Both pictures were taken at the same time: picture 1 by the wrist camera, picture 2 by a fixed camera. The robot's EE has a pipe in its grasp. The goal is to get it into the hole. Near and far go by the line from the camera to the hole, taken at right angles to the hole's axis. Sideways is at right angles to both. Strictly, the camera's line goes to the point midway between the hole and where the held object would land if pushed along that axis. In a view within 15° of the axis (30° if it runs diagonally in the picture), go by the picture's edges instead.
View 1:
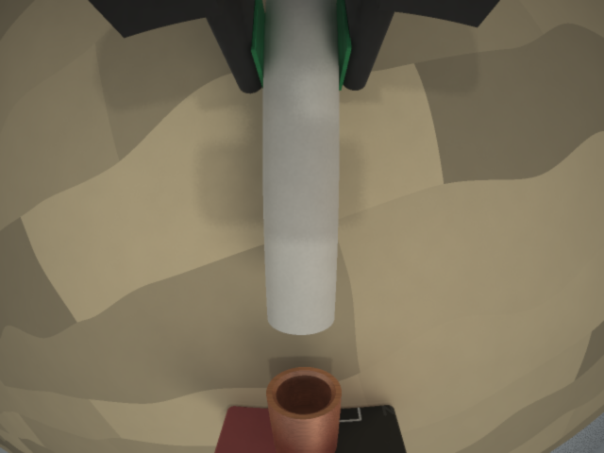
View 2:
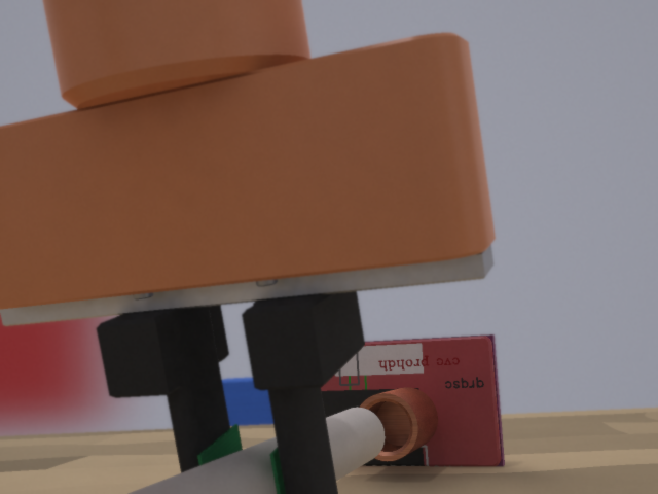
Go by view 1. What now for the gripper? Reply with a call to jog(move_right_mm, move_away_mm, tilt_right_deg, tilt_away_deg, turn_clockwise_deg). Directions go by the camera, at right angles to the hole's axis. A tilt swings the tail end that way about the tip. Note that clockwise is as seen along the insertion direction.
jog(0.1, 1.0, -2, -2, 0)
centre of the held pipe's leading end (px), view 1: [300, 316]
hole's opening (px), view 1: [303, 390]
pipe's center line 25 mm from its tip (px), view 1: [300, 231]
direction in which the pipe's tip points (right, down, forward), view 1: [0.00, 0.98, 0.20]
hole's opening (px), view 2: [385, 427]
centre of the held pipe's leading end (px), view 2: [359, 434]
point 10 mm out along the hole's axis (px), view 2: [377, 430]
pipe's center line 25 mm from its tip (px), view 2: [332, 447]
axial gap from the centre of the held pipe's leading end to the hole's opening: 32 mm
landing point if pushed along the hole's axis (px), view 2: [385, 424]
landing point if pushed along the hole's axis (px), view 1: [303, 393]
